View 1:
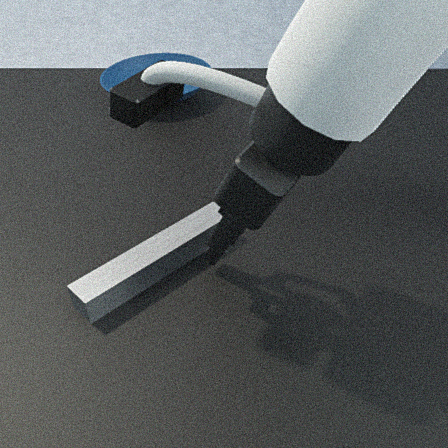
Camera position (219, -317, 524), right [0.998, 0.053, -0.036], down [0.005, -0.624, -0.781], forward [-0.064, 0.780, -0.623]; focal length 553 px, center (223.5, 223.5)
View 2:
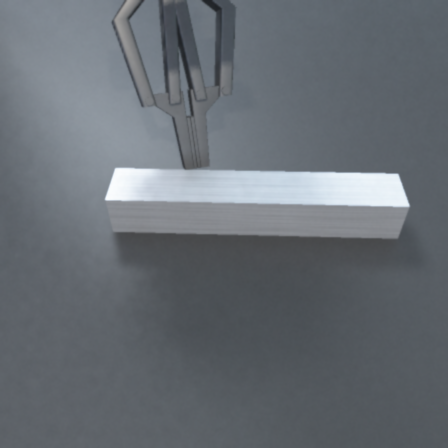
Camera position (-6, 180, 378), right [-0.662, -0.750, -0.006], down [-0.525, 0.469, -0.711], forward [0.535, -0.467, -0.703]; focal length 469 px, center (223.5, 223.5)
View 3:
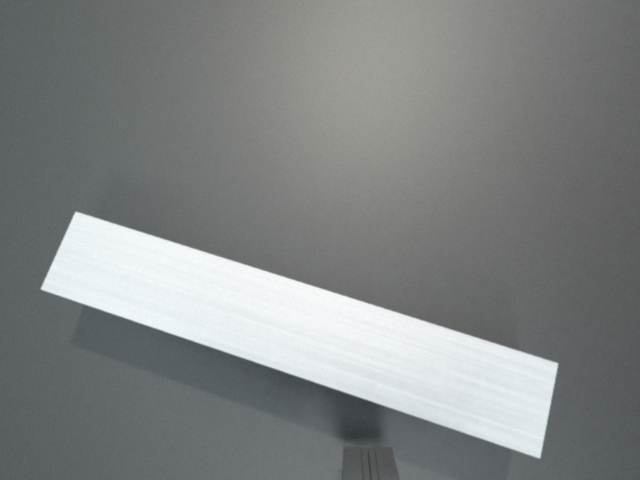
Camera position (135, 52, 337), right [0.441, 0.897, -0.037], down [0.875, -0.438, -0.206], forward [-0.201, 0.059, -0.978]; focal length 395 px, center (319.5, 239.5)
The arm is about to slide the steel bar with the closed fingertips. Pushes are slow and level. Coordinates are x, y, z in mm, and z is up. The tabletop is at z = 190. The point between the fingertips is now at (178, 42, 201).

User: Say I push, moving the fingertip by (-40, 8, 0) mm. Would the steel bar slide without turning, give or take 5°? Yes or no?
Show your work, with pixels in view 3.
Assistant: The push goes from (367, 462) to (331, 333).
In view 3, it goes mostly up.
The center of mass is at (292, 324).
The push's line passes right of the center of mass.
Pushing up, right of the center of mass, turns it counterclockwise.
Answer: No
